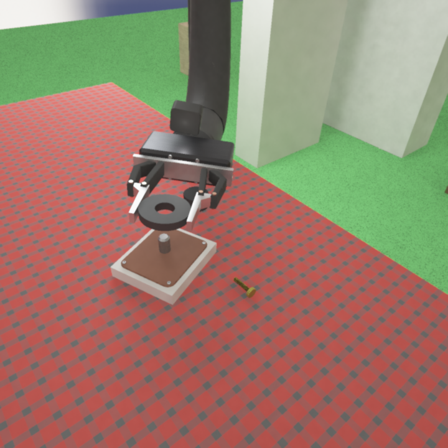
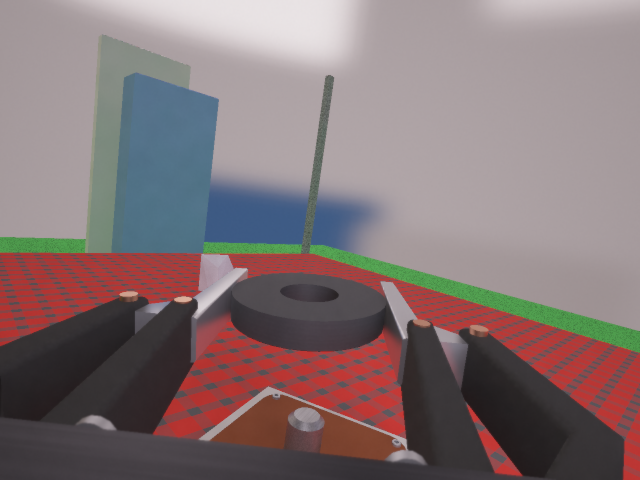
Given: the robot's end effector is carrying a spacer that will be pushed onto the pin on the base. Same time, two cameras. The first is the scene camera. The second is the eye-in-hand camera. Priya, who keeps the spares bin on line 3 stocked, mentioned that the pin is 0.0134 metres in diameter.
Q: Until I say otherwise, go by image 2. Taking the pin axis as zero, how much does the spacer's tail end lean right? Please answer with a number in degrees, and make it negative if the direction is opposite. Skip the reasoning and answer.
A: -3

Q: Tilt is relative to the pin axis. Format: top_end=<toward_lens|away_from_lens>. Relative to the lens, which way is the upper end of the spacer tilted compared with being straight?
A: top_end=toward_lens

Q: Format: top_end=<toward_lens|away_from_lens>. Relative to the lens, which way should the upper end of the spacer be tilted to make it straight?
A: top_end=away_from_lens

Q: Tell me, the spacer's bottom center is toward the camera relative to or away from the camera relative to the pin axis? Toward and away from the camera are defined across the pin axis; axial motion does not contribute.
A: Away

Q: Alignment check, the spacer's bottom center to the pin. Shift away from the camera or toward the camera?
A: Toward

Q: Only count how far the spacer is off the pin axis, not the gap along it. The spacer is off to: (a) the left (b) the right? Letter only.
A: a

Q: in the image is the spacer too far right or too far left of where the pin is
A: too far left
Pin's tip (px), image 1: (163, 236)
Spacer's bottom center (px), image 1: (164, 215)
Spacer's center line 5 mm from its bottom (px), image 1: (164, 211)
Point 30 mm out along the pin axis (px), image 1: (161, 215)
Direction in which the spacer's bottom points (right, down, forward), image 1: [-0.09, 0.80, 0.60]
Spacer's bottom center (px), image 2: (307, 317)
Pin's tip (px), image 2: (307, 414)
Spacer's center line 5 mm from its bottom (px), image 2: (308, 304)
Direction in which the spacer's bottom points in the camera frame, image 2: [-0.08, 0.98, 0.18]
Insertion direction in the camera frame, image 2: [-0.14, 0.98, 0.13]
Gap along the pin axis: 34.3 mm
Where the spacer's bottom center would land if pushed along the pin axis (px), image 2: (294, 405)
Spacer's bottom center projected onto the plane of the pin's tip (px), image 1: (167, 239)

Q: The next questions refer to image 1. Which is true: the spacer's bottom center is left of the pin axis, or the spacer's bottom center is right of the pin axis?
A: Right

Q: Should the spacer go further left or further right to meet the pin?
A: left
